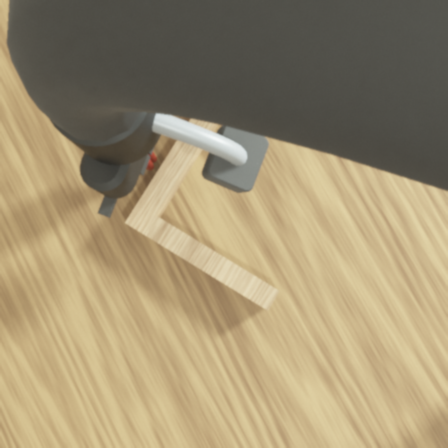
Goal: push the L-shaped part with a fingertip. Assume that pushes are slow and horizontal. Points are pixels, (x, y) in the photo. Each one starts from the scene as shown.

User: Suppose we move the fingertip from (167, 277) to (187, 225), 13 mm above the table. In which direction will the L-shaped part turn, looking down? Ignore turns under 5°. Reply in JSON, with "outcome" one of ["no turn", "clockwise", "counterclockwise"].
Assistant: {"outcome": "no turn"}

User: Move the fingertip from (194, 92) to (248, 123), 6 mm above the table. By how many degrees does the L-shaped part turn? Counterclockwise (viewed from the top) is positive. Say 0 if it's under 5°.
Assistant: -22

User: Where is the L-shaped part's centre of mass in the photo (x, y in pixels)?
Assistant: (194, 205)

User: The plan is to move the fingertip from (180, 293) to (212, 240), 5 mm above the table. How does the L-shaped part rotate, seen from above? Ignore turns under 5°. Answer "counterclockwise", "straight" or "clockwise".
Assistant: counterclockwise

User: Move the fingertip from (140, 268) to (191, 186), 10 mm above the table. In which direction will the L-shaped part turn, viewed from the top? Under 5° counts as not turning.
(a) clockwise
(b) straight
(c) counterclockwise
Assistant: a

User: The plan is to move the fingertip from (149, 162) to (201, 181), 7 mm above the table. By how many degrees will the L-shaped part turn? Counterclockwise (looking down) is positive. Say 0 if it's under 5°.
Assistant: -13

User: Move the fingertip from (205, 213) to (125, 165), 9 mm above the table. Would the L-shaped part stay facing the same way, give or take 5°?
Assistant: Yes.

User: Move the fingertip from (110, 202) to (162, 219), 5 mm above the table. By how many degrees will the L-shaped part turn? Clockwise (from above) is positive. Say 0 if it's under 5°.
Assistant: -12

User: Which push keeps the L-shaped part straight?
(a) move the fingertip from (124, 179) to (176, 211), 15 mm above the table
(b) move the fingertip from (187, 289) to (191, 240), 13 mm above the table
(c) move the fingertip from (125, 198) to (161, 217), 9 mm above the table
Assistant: (b)

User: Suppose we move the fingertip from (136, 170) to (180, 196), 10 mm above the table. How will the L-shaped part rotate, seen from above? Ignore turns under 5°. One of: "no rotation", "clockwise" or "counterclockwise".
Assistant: no rotation

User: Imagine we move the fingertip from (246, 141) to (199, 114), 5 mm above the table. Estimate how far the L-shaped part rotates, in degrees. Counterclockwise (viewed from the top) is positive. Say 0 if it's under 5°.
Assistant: 12

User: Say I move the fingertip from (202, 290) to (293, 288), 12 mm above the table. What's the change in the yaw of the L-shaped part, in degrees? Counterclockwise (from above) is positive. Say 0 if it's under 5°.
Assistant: 14
